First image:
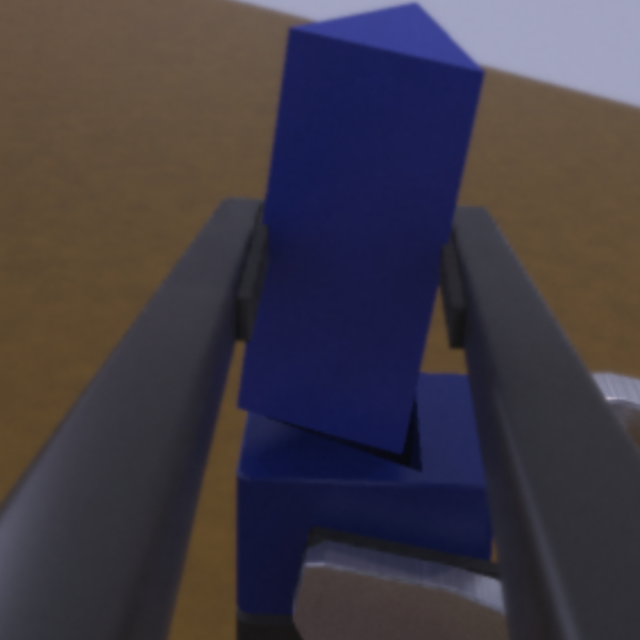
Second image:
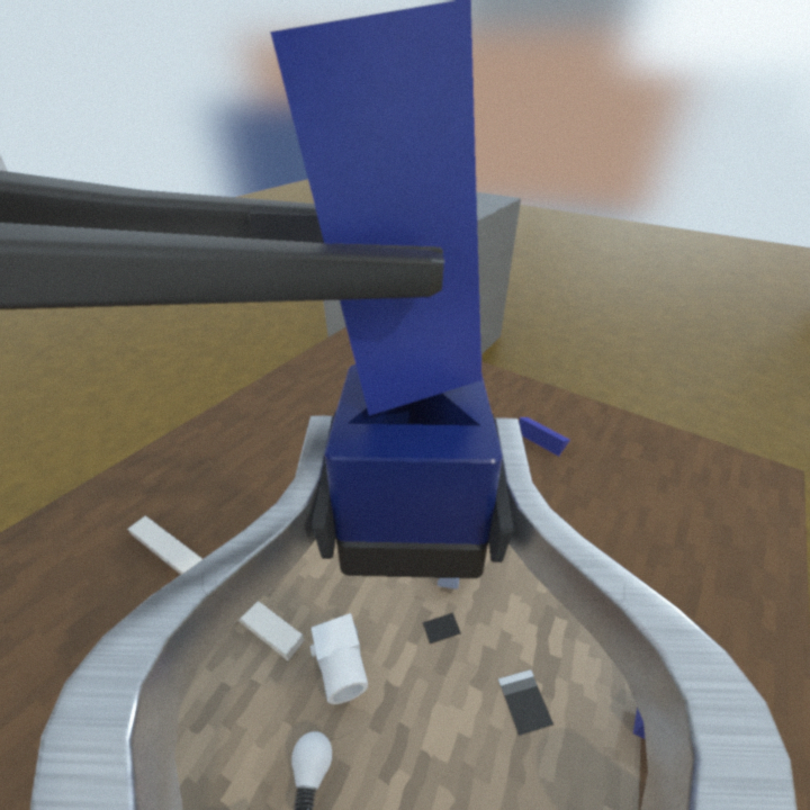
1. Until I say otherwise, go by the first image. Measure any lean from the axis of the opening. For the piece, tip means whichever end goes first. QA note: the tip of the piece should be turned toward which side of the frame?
Right
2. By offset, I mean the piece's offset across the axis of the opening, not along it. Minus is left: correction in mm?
5.2 mm
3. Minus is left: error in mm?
-5.2 mm
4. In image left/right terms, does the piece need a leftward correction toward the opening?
No
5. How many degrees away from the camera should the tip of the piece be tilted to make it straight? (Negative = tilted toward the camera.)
-8°
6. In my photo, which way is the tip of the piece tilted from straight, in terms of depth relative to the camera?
Away from the camera
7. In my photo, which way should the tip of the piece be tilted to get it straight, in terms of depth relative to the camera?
Toward the camera
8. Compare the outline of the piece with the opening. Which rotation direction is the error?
Counterclockwise
